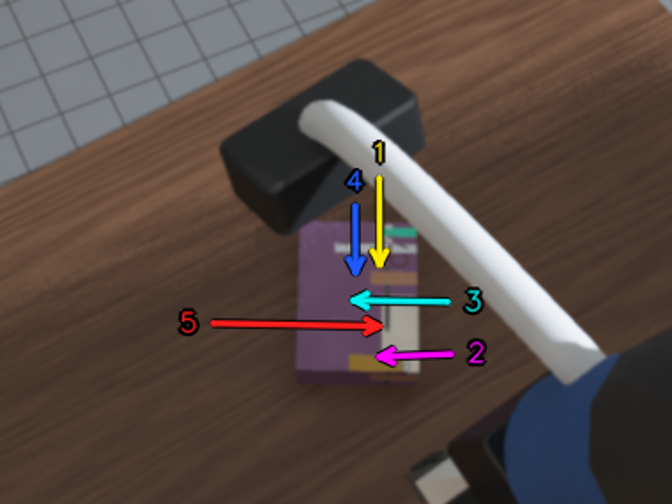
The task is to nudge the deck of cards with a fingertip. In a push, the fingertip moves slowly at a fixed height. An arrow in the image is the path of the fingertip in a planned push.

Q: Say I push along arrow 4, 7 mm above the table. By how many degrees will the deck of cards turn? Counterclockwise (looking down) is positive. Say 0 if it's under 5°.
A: 0
